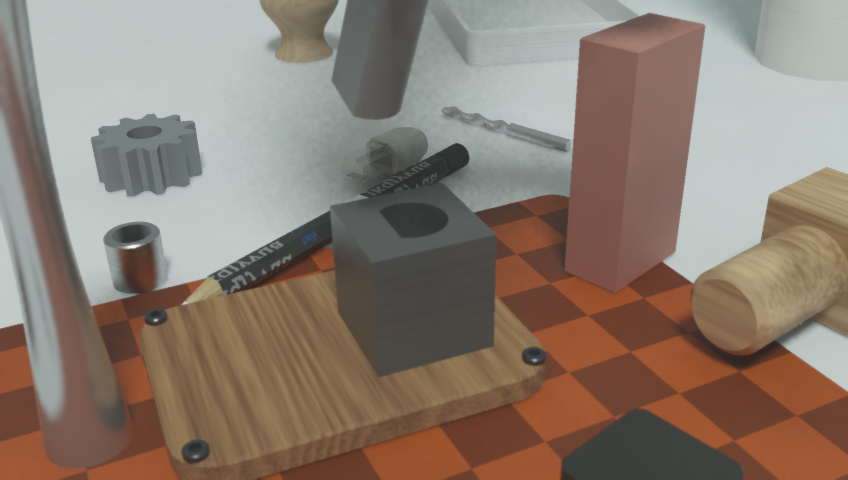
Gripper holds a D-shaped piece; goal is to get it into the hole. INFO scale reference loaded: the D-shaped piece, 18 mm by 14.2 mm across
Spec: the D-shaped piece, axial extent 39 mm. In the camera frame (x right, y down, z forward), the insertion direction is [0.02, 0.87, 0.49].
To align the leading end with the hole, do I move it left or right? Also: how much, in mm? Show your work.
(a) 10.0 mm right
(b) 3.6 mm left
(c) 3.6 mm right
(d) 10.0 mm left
Leading end at (362, 97), hole at (410, 219)
Gap along the axis ≈ 32.6 mm
Pushed straight in, it lands at (369, 224)
Its miss has a component of 40.8 px left
Scale that way ≈ 4.07 px/mm
Offset = 40.8 / 4.07 = 10.0 mm
Answer: a
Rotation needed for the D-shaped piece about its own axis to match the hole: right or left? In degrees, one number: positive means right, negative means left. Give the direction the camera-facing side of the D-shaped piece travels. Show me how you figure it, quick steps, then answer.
Across its leading end, its midline runs from (333, 98) to (391, 97)
Matched to the hole, that would run from (333, 97) to (391, 97)
So it's rolled about 2° right
Answer: -2
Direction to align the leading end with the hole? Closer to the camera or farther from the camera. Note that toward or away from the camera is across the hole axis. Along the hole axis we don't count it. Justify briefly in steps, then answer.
Leading end at (362, 97), hole at (410, 219)
Gap along the axis ≈ 32.6 mm
Pushed straight in, it lands at (369, 224)
Its miss has a component of 2.9 px closer to the camera
Scale that way ≈ 1.9 px/mm
Offset = 2.9 / 1.9 = 1.5 mm
Answer: Farther
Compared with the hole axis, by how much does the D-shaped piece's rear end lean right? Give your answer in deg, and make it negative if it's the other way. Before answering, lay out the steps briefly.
Leading end at (362, 97)
20 mm back along its center line: (380, 17)
If it were straight, that would be at (358, 10)
The difference has a component of 22.5 px right
At about 4.65 px/mm, that's 22.5 / 4.65 = 4.8 mm
Its rear end leans asin(4.8 / 20) = 14° that way, so its leading end points left
Answer: 14
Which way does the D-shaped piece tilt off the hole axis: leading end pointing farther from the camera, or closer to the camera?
Farther
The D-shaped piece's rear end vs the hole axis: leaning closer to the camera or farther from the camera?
Closer
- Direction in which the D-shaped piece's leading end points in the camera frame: [-0.23, 0.76, 0.61]
